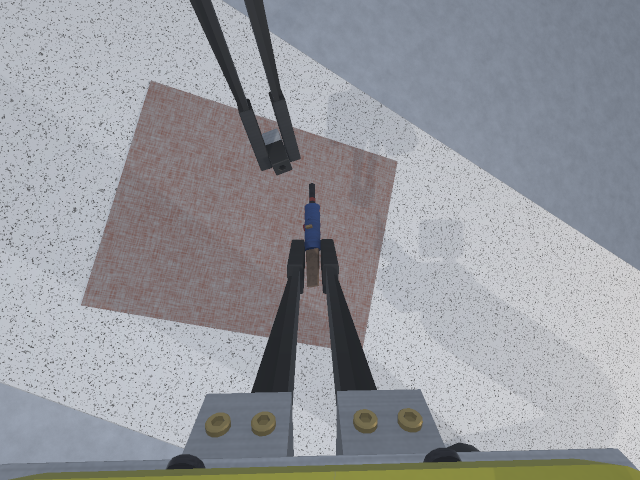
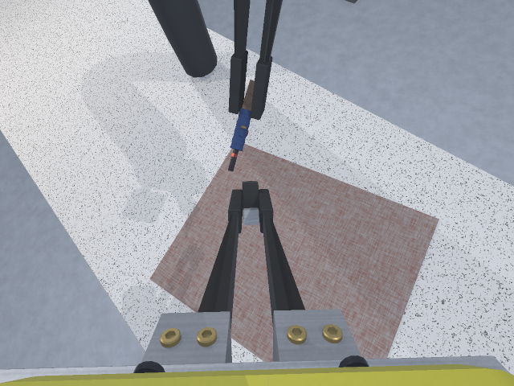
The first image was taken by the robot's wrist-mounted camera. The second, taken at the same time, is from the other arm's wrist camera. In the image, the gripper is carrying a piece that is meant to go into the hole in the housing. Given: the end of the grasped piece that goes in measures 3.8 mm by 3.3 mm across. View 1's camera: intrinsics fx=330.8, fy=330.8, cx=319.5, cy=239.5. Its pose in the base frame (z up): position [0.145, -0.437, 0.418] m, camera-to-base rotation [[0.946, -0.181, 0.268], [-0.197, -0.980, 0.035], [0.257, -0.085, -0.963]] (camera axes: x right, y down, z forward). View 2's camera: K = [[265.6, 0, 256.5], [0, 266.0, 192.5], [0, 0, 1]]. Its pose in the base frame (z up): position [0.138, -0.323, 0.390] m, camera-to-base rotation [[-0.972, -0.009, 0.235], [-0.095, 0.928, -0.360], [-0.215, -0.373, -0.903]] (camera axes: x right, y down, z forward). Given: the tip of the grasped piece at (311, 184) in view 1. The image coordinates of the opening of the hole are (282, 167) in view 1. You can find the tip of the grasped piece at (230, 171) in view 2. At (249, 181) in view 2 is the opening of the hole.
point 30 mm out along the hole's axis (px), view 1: (297, 210)
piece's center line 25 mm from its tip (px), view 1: (312, 222)
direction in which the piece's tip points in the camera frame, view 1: [-0.02, -0.89, 0.45]
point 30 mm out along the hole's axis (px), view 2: (248, 132)
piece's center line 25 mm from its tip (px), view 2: (240, 134)
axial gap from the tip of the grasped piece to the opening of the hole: 6 mm
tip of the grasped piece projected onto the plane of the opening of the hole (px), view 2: (230, 180)
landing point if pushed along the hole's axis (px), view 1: (308, 177)
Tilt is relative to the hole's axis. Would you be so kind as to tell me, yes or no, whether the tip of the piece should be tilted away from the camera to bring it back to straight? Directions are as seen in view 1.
Yes
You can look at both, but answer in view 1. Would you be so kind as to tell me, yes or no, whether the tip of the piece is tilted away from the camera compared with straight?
No
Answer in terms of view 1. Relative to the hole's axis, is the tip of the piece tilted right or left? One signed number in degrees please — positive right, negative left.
17
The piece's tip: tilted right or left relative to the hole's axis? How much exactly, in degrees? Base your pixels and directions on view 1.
17° right
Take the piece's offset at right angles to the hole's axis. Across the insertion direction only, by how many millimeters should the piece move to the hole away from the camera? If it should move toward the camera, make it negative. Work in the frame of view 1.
-14 mm
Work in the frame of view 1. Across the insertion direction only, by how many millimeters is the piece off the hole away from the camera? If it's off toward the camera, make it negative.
+14 mm
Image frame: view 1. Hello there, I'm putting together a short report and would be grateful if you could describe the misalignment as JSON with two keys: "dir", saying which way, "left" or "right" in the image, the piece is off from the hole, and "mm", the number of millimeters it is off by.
{"dir": "right", "mm": 12}
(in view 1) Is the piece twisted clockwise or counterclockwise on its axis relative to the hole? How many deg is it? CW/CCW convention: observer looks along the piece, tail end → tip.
Unclear from this view: probably between 14° clockwise and 32° counterclockwise. A closer look or another angle would help.
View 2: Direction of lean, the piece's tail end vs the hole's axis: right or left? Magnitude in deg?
17° right
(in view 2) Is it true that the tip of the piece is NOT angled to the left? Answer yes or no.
no
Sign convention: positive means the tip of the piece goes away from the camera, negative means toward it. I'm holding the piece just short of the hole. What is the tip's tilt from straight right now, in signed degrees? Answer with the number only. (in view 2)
-2
